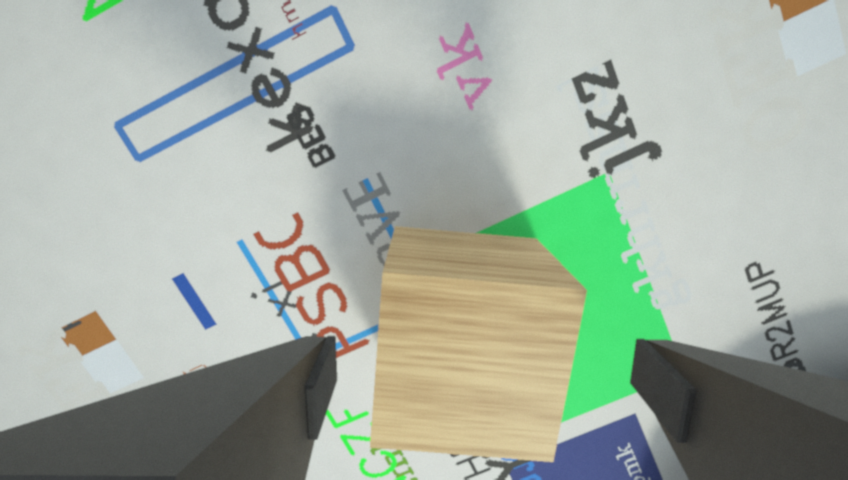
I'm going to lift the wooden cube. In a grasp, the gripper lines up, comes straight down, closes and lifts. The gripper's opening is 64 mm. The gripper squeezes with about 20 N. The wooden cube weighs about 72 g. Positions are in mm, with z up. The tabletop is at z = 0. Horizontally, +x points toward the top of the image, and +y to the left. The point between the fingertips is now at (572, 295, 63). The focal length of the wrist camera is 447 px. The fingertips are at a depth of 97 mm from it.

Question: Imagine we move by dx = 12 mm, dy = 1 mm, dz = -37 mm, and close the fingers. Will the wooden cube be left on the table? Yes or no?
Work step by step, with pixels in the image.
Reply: Open fingertips: (354, 256) and (575, 259)
Their height above the table: 26 mm
Way in: clear.
The fingers overlap it by 23 mm from their tips.
Width at the pads: 49 mm
Once gripped, the pads press on it head-on.
Weight: about 72 g
Center of mass: (464, 329), 24 mm horizontally from the middle of where it's gripped
The pads can hold that.
Answer: No

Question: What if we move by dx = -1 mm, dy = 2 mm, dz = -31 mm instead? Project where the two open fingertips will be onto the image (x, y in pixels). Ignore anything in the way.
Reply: (351, 304) and (577, 306)

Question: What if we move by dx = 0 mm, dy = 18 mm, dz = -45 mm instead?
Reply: (305, 285) and (510, 287)

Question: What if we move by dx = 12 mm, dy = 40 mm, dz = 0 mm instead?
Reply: (145, 307) and (450, 310)

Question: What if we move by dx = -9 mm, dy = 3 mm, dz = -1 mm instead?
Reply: (326, 389) and (611, 391)
